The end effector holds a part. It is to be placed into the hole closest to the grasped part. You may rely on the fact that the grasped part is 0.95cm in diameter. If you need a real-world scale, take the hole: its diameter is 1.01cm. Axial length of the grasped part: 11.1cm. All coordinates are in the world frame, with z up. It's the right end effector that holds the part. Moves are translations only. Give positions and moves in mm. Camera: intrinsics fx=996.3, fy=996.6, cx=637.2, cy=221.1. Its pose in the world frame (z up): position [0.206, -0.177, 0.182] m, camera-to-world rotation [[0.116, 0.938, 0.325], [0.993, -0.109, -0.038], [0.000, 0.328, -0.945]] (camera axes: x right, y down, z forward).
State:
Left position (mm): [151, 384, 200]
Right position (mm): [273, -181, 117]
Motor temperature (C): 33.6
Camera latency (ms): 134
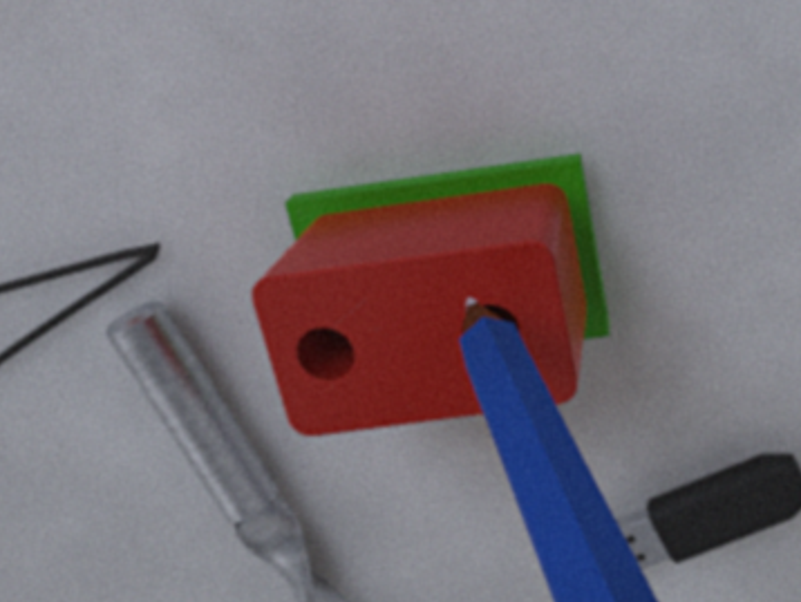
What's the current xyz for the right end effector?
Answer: [273, -181, 117]

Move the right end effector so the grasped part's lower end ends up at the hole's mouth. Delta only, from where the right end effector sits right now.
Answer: [8, 2, -4]

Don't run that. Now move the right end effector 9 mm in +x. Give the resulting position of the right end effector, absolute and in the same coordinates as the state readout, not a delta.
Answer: [282, -181, 117]
